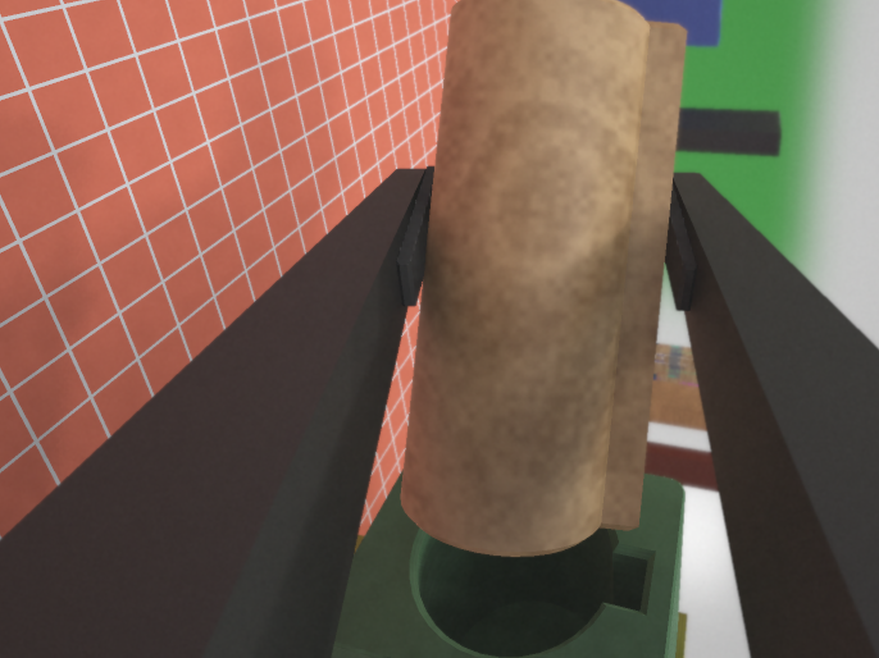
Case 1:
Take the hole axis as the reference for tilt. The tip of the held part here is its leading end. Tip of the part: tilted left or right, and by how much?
Left by 12°
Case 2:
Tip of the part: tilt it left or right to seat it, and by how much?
Right by 12°
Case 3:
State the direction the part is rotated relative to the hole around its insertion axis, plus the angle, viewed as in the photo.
counterclockwise, 15°
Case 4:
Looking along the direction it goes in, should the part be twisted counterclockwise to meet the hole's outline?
No.
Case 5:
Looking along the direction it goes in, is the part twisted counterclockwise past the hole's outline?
Yes.
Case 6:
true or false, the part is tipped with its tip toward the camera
true
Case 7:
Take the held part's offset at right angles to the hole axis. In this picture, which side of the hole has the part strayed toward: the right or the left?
It has strayed toward the left.
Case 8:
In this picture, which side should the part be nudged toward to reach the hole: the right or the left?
It should be nudged toward the right.
